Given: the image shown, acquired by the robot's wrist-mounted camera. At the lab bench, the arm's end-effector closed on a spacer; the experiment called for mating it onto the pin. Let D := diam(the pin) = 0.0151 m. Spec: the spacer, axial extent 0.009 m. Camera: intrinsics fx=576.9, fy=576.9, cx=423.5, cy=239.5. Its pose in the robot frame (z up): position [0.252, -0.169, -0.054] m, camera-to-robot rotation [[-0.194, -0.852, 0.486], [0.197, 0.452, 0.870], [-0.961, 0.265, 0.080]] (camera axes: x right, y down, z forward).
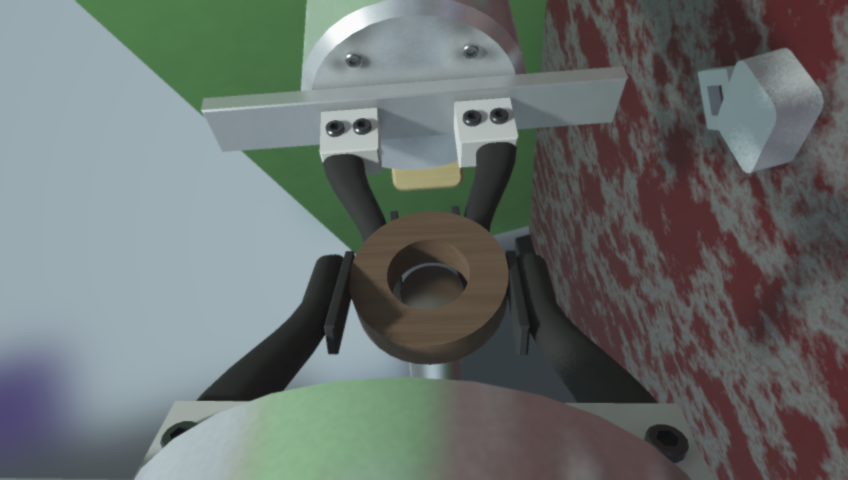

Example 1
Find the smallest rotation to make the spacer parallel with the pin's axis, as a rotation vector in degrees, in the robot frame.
[3, 0, 0]
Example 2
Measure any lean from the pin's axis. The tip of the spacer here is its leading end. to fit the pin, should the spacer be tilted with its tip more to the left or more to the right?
left
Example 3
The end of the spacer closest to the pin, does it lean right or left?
It leans right.
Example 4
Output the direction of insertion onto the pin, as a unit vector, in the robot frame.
[-0.13, 0.97, 0.19]
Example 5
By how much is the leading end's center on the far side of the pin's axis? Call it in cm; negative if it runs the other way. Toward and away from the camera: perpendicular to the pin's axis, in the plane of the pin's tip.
-0.3
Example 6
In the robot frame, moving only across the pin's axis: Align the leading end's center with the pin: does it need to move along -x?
no
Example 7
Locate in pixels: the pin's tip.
[431, 291]
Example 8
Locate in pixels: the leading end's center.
[431, 295]
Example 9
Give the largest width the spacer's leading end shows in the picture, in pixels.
150
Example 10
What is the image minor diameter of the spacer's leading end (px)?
129
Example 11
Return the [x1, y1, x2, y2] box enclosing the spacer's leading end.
[356, 235, 507, 364]
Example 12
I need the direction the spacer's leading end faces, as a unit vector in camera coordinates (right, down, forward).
[0.09, 0.60, 0.80]
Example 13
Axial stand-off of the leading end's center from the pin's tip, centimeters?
0.3 cm
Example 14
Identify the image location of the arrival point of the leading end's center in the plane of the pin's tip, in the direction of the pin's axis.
[431, 301]
